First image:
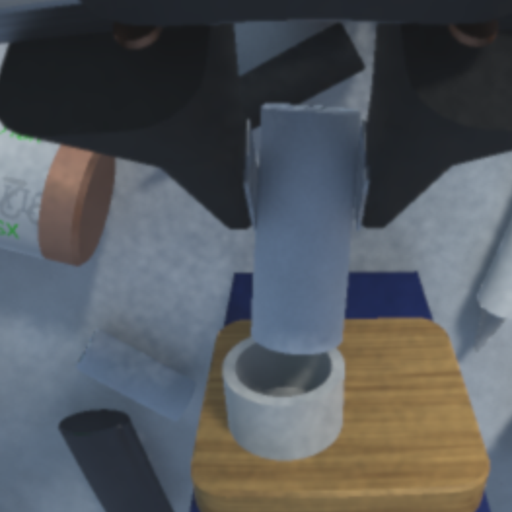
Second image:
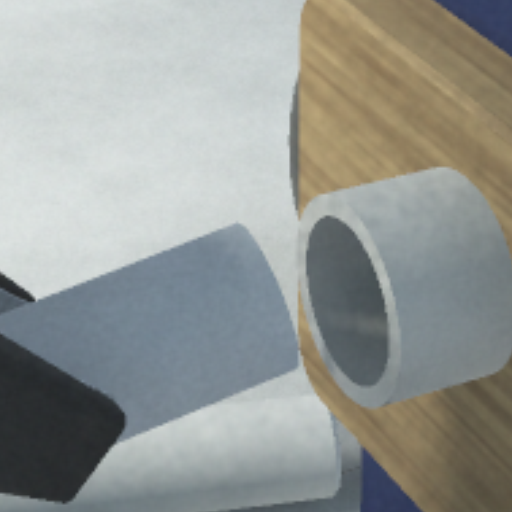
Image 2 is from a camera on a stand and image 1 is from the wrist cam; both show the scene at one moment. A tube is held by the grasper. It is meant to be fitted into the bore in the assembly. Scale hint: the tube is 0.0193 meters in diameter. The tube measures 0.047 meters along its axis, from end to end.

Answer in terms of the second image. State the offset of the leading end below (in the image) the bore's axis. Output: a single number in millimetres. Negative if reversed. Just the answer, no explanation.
-3

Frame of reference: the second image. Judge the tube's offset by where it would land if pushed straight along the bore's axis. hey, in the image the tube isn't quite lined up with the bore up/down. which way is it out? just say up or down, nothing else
up
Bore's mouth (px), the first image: (283, 365)
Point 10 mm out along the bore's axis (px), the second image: (273, 321)
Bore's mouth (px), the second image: (346, 302)
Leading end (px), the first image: (296, 334)
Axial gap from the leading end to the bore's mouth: 9 mm
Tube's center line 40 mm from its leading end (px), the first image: (309, 144)
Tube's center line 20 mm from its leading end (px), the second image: (111, 358)
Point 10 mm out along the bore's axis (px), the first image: (282, 328)

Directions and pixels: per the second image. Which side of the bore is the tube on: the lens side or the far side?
the far side

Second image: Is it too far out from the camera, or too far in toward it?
Too far out from the camera, 2 mm.
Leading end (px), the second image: (265, 296)
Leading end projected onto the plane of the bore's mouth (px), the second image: (334, 278)
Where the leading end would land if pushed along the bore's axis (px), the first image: (297, 369)

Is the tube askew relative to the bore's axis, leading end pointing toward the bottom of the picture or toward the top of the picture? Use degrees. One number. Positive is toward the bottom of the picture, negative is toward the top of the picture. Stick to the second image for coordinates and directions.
-7

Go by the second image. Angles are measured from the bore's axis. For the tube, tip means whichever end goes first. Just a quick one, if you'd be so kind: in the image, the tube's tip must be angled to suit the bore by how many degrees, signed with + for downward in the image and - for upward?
+7°

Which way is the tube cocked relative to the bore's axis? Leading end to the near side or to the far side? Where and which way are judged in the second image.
Near side

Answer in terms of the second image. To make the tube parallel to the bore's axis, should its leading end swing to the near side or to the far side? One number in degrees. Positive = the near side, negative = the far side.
-10

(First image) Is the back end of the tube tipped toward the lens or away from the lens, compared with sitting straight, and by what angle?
Away from the lens, 12°

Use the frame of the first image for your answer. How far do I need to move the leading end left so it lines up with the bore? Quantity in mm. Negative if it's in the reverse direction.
3

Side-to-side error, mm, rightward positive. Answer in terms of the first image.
3 mm
